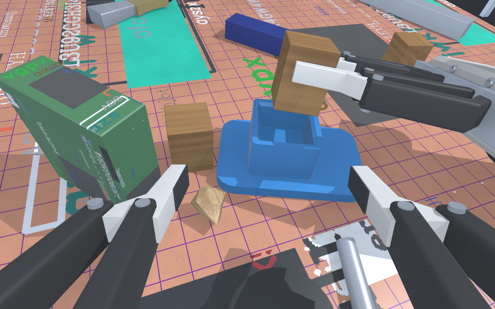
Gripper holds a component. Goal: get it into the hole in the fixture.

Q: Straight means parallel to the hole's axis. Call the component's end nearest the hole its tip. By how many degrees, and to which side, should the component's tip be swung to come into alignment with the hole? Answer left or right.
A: 2 degrees, right
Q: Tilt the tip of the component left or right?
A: Right
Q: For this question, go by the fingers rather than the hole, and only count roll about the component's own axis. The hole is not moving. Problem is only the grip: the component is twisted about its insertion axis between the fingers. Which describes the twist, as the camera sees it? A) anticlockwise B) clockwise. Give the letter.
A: A
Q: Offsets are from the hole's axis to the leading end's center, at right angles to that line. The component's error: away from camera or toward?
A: Away from the camera.
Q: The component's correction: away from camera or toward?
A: Toward the camera.
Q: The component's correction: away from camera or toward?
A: Toward the camera.
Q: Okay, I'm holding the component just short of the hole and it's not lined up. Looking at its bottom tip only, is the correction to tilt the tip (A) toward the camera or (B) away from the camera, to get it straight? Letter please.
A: B
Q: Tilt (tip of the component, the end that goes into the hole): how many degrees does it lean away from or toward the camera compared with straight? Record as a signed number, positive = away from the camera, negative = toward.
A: -12°
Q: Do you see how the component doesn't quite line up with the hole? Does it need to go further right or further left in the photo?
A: It needs to go further left.
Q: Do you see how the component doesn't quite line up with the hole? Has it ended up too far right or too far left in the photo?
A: It's ended up too far right.
